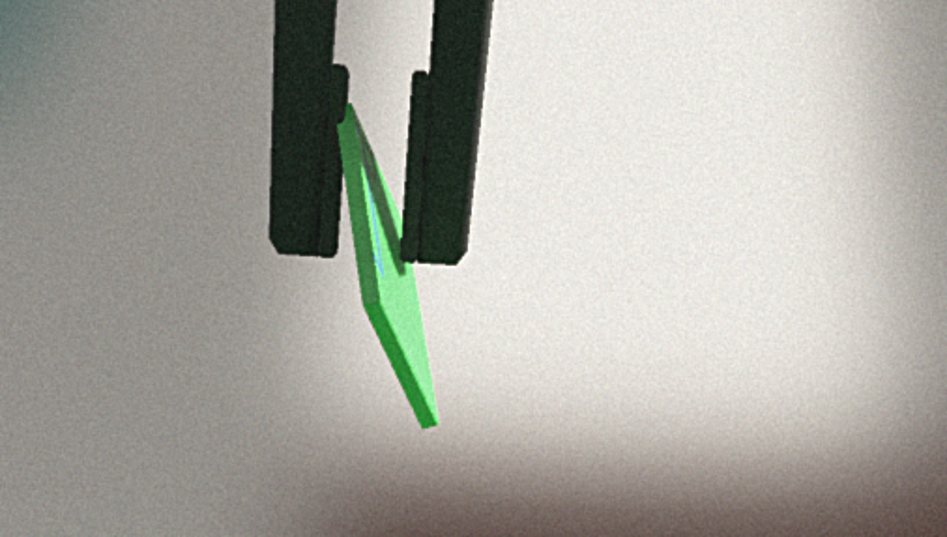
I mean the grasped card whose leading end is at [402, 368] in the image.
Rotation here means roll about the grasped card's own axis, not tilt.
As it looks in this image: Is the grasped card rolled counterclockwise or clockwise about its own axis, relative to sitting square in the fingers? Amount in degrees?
19 degrees counterclockwise
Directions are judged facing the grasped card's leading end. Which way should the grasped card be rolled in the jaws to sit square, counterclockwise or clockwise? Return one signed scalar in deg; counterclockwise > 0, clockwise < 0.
-19
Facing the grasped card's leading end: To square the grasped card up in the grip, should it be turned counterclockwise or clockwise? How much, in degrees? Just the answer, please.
19 degrees clockwise
